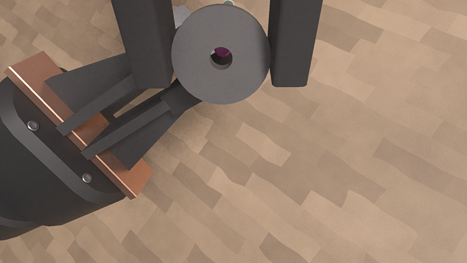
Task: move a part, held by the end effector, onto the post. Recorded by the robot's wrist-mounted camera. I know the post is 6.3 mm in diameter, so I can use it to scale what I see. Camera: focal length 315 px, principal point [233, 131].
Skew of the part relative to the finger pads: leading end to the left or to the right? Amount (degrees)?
0°
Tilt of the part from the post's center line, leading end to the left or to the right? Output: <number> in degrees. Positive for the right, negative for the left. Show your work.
Leading end at [221, 54]
10 mm back along its center line: [220, 62]
If it were straight, that would be at [220, 62]
The difference has a component of 0.1 px to the left
At about 3.36 px/mm, that's 0.1 / 3.36 = 0.0 mm
Its back end leans asin(0.0 / 10) = 0° that way
Answer: 0
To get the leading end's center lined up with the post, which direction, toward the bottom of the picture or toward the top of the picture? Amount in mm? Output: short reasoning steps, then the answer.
Leading end at [221, 54], post at [222, 48]
Gap along the axis ≈ 10.4 mm
Pushed straight on, it lands at [222, 47]
Its miss has a component of 1.5 px toward the top of the picture
Scale that way ≈ 2.84 px/mm
Offset = 1.5 / 2.84 = 0.5 mm
Answer: down, 0.5 mm
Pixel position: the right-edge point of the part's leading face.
[269, 54]
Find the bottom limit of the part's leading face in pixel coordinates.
[222, 98]
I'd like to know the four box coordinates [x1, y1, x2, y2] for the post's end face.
[215, 41, 229, 55]
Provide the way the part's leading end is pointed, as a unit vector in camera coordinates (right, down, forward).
[0.00, -0.47, 0.88]
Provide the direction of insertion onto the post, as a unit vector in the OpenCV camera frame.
[0.00, -0.47, 0.88]
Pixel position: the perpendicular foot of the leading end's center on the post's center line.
[221, 55]
